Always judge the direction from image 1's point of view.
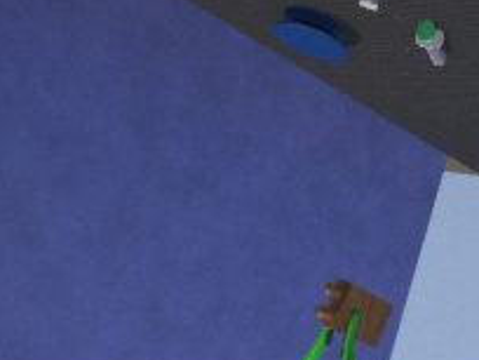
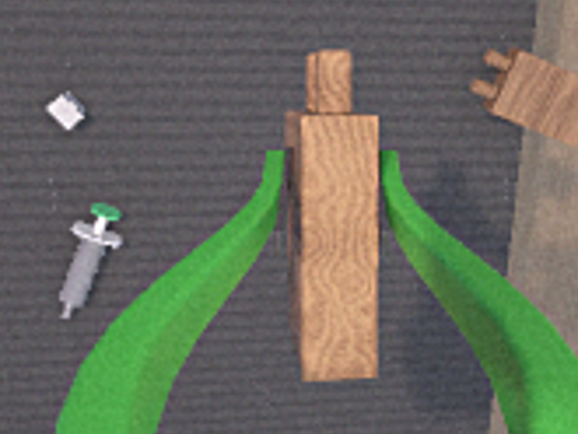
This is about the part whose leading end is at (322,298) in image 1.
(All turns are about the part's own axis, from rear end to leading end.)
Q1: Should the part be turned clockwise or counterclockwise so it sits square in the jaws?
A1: Clockwise
